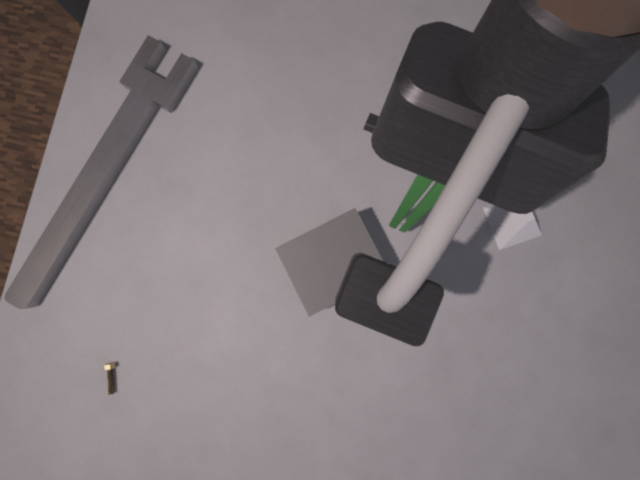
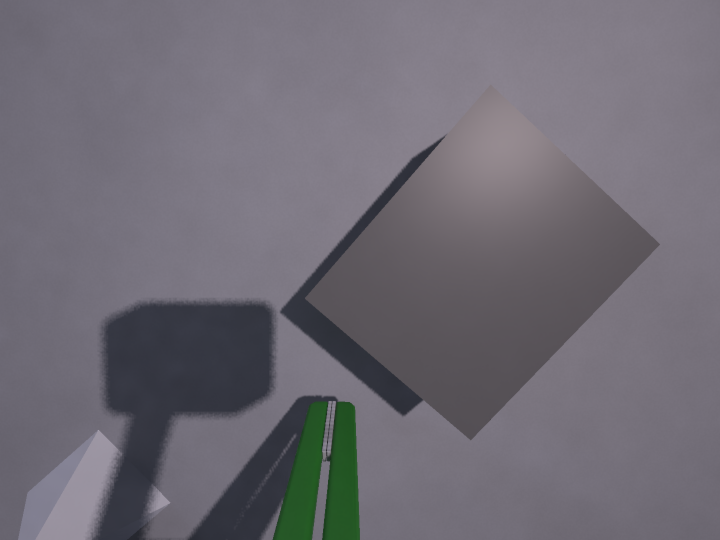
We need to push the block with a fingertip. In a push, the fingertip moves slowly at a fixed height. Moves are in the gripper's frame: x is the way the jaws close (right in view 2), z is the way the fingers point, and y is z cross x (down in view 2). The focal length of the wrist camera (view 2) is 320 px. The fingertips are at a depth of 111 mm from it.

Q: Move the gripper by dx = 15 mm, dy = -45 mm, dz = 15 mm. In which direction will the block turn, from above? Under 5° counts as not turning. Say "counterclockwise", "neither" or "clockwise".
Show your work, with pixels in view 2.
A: The push goes from (332, 405) to (376, 270).
In view 2, it goes mostly up.
The center of mass is at (460, 266).
The push's line passes left of the center of mass.
Pushing up, left of the center of mass, turns it clockwise.
Answer: clockwise
